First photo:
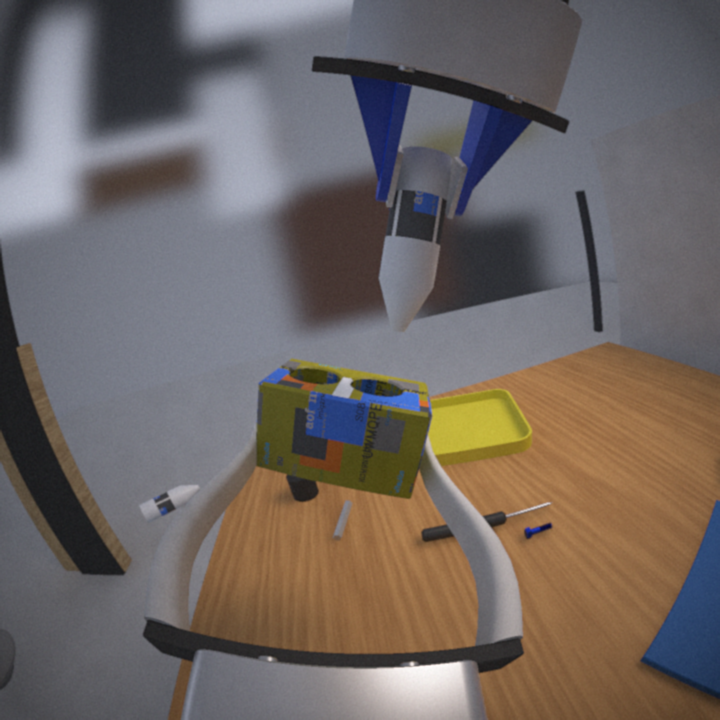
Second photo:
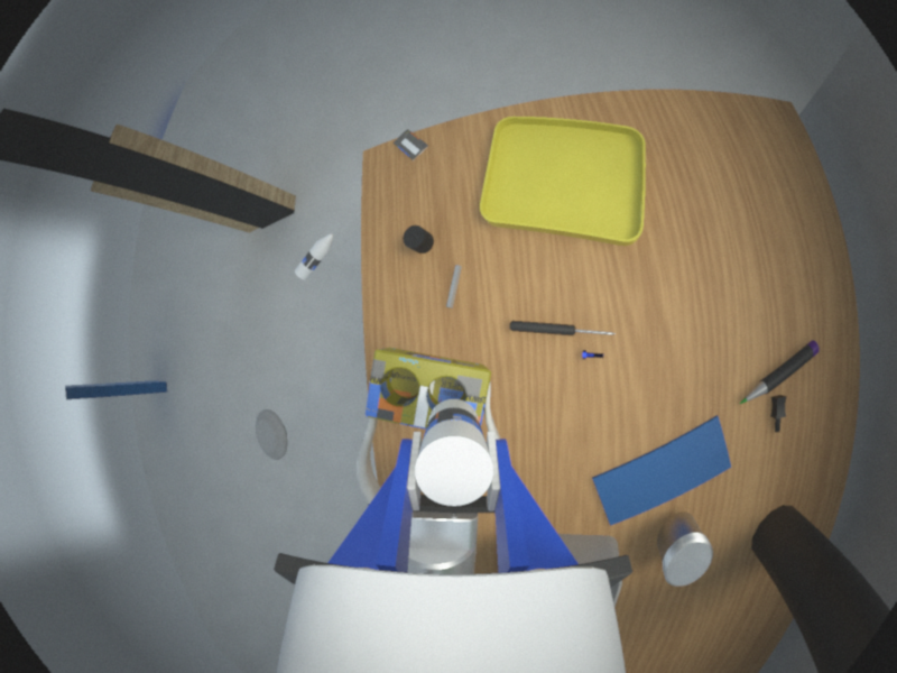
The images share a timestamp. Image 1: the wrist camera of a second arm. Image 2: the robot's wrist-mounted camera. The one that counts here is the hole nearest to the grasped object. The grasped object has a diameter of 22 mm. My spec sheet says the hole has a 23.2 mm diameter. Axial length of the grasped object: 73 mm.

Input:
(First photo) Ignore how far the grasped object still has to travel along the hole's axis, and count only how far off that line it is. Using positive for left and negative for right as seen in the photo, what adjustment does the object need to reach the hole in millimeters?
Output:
+4.7 mm
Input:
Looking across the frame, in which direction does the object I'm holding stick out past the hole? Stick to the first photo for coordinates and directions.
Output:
To the right.
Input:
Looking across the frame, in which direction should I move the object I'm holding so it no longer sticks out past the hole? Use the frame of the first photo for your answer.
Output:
To the left.
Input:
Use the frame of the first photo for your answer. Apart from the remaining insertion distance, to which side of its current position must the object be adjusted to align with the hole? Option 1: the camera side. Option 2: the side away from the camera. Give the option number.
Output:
2
